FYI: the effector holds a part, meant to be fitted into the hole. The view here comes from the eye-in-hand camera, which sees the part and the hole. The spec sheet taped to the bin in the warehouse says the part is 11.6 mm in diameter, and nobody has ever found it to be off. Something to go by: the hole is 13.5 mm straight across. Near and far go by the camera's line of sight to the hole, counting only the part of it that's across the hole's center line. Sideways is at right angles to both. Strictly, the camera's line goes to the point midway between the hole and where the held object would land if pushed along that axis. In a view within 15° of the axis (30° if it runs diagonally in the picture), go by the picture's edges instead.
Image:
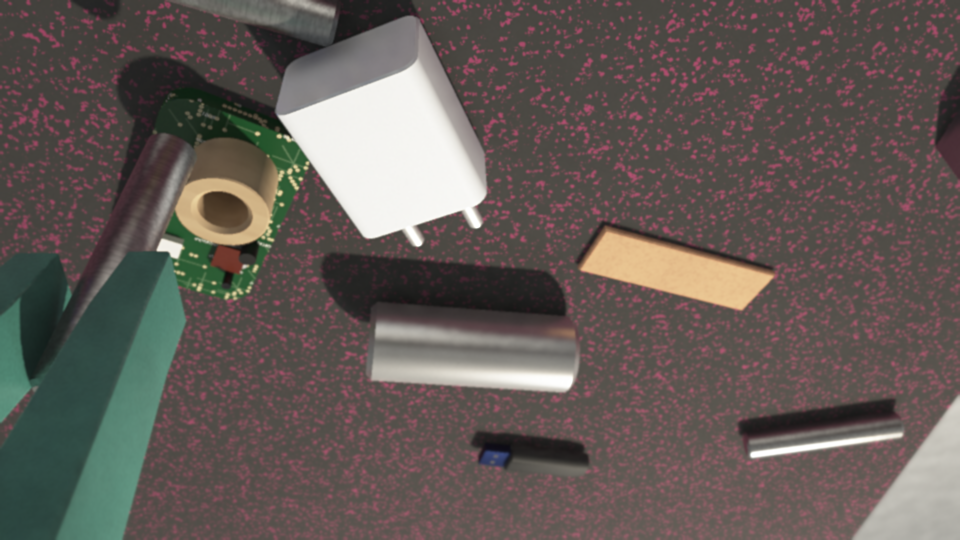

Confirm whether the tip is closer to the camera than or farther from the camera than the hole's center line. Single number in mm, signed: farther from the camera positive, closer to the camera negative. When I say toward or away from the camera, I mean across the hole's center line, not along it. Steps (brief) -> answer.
Tip at (174, 146), hole at (222, 213)
Gap along the axis ≈ 3.2 mm
Pushed straight in, it lands at (177, 138)
Its miss has a component of 56.3 px closer to the camera
Scale that way ≈ 2.85 px/mm
Offset = 56.3 / 2.85 = 19.8 mm
=> -19.8
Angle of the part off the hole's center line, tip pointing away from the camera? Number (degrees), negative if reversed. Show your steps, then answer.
Tip at (174, 146)
30 mm back along its center line: (126, 248)
If it were straight, that would be at (140, 231)
The difference has a component of 23.7 px farther from the camera
At about 3.05 px/mm, that's 23.7 / 3.05 = 7.8 mm
Its rear end leans asin(7.8 / 30) = 15° that way, so its tip points closer to the camera
=> -15
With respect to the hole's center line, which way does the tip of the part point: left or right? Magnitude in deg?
4° right
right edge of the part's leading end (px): (193, 154)
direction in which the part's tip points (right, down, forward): [0.14, -0.84, 0.52]
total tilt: 15°
